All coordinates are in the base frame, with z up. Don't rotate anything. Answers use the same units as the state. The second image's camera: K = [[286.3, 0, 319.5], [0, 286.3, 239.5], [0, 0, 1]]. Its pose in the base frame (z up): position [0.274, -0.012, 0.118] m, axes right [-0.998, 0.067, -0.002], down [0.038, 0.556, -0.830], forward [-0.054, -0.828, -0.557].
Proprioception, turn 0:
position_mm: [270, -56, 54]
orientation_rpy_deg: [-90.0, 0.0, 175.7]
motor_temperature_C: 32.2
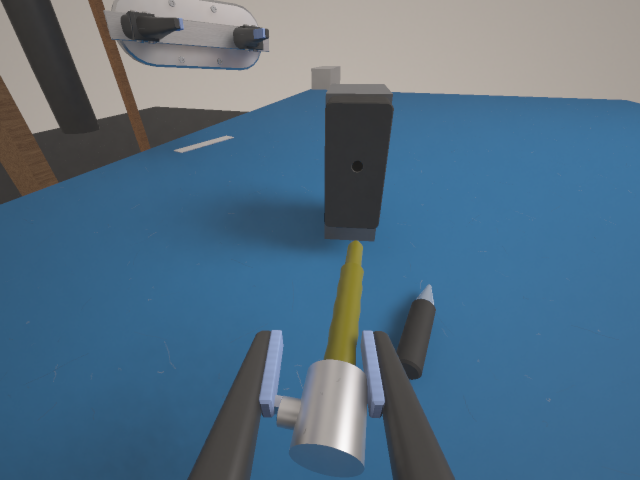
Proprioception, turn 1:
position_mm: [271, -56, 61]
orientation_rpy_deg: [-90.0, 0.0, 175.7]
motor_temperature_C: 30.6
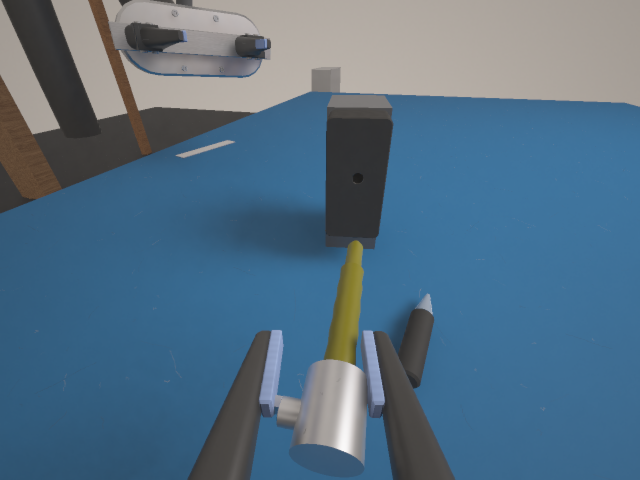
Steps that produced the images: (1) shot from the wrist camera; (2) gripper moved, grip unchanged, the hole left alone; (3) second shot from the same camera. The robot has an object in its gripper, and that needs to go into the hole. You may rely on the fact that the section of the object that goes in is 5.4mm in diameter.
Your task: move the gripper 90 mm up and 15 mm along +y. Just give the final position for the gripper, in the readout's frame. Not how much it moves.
[271, -41, 151]
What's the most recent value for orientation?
[-90.0, 0.0, 175.7]
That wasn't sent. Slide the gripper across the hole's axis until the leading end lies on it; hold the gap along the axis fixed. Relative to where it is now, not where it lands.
[-1, 0, 1]
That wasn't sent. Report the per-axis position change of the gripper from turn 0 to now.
[1, 0, 7]
